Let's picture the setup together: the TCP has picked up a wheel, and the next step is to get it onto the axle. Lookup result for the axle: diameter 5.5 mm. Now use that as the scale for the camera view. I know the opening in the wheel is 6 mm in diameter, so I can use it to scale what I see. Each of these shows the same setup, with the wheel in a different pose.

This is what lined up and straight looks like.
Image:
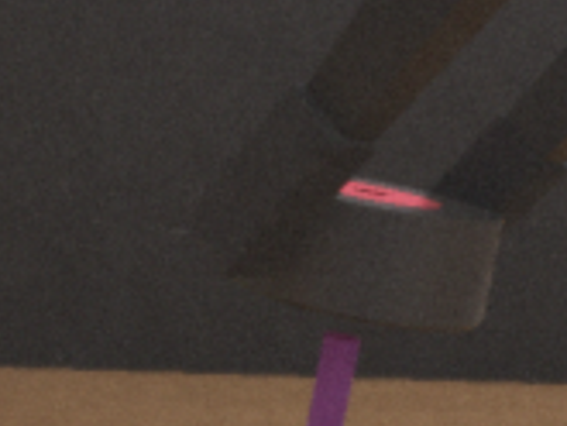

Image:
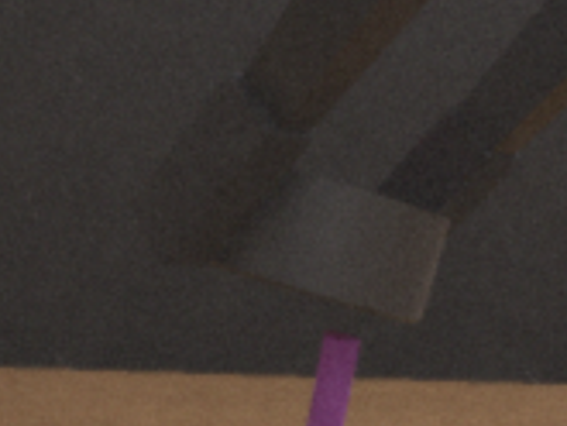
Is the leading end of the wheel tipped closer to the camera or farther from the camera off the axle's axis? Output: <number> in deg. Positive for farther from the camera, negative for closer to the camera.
-8
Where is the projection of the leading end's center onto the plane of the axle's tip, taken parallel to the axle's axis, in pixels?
(284, 327)

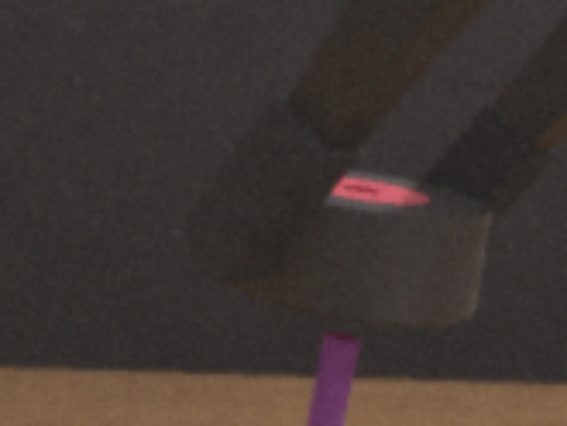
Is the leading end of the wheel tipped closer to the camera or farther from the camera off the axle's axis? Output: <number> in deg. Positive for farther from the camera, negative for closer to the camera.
3
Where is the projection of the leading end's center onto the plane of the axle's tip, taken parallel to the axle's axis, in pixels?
(337, 330)

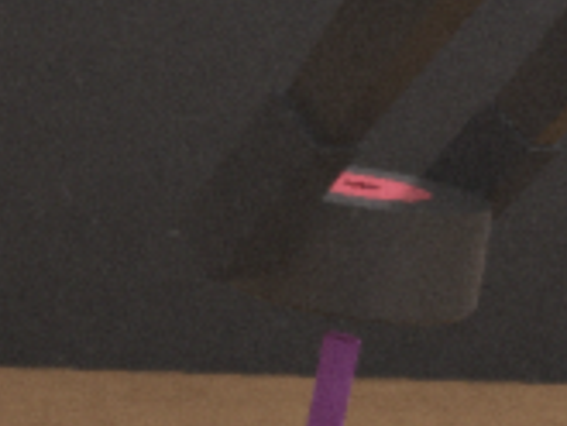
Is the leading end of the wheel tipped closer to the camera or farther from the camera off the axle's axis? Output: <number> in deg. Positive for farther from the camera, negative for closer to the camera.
3
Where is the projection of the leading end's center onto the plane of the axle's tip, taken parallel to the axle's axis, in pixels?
(336, 334)
